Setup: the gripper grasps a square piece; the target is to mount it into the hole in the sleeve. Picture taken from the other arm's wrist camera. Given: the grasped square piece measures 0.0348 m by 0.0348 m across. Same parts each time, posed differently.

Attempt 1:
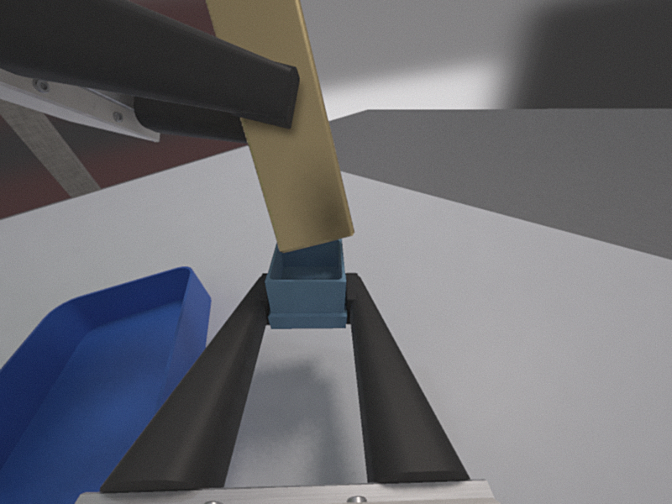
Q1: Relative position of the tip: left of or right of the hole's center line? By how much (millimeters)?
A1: 7 mm right

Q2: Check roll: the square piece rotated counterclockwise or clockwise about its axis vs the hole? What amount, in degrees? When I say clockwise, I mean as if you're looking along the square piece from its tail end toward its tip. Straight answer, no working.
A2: 0°

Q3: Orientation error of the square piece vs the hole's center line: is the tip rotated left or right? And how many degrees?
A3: 13° right

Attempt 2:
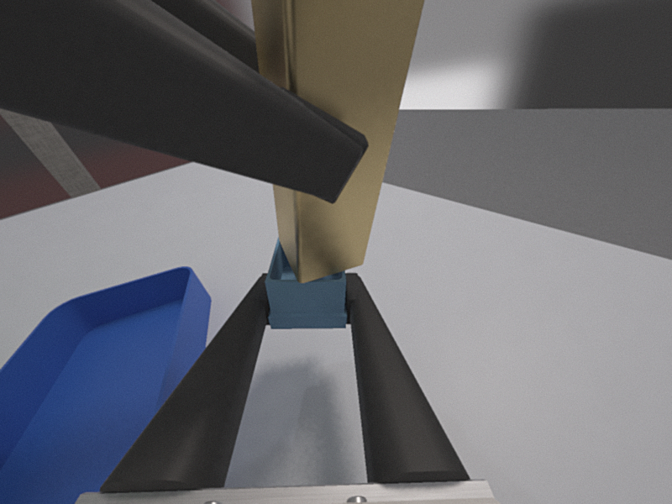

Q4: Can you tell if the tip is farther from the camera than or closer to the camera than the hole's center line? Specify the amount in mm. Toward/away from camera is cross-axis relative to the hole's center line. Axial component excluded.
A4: 1 mm closer

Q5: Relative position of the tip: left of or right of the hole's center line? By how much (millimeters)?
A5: 6 mm right

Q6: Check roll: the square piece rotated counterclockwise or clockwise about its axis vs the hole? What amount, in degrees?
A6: 23° counterclockwise

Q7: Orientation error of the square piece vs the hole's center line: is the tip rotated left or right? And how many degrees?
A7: 2° left

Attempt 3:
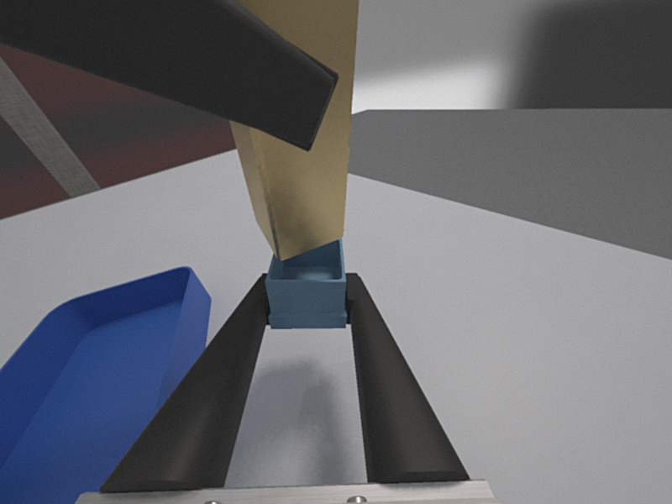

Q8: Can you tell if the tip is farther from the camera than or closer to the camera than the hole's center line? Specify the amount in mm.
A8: 6 mm farther

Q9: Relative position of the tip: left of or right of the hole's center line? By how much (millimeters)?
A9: 4 mm left

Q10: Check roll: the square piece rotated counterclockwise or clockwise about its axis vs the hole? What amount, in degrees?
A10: 29° counterclockwise

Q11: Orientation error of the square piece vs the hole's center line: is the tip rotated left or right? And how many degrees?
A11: 1° right

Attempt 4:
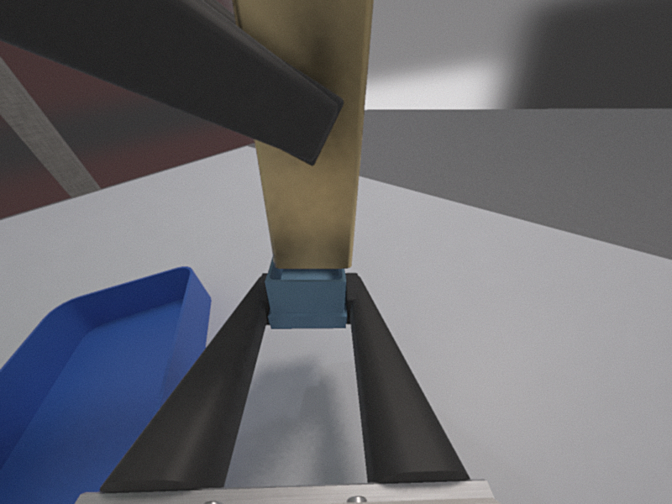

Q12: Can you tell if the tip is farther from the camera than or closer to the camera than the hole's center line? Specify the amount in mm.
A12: 4 mm closer

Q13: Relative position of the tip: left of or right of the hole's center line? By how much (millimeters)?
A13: 4 mm right

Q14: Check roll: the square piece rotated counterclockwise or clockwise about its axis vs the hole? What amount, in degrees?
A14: 0°

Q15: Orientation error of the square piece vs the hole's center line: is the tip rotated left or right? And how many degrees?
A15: 0°

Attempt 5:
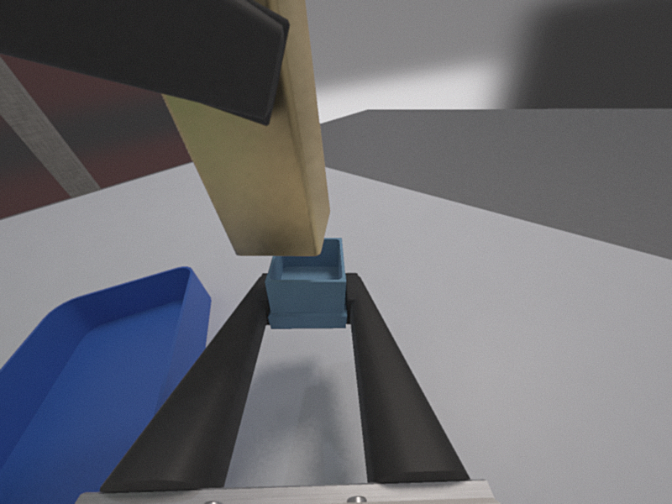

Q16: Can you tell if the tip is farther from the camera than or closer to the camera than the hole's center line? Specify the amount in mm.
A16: 9 mm closer

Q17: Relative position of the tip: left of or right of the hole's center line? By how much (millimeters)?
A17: 9 mm left

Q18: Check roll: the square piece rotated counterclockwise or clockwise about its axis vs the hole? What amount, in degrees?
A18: 8° clockwise

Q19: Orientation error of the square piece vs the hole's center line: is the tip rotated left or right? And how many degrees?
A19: 7° right

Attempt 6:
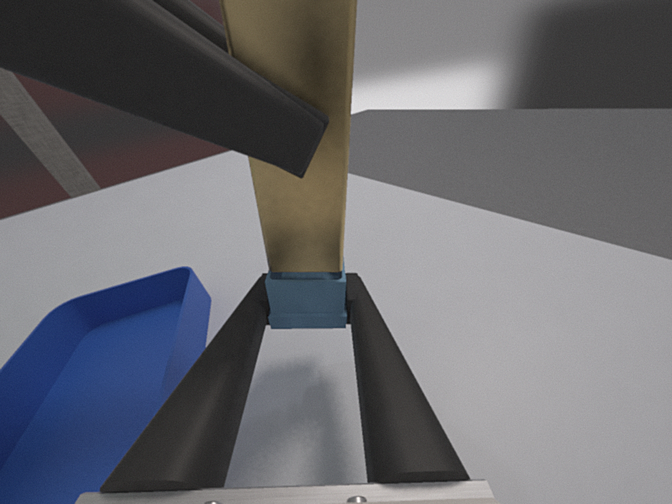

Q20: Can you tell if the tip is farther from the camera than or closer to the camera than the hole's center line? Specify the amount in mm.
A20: 0 mm

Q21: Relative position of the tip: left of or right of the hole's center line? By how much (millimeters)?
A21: 0 mm

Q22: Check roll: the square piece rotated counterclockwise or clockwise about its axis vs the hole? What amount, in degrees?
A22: 0°

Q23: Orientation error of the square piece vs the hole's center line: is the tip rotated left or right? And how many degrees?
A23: 0°

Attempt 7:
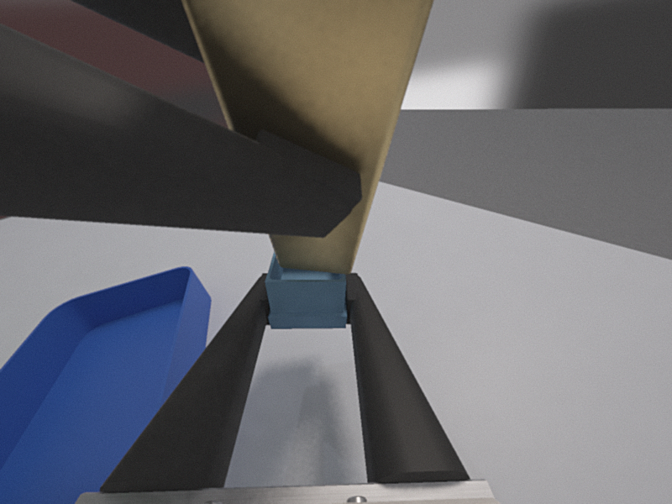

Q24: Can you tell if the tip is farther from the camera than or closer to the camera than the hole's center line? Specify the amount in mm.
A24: 1 mm closer

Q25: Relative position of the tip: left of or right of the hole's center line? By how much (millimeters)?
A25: 6 mm right

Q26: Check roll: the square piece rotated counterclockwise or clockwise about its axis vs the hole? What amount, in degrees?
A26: 6° clockwise

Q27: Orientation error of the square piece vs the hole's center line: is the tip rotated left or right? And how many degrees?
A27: 0°

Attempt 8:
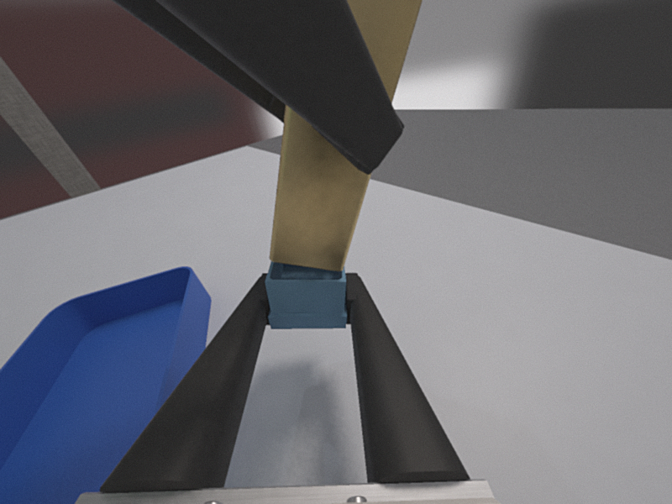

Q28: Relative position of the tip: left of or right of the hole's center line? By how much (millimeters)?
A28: 0 mm

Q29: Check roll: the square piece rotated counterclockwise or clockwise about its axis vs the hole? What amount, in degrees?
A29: 2° counterclockwise

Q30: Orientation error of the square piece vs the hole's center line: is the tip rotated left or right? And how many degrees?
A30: 12° left
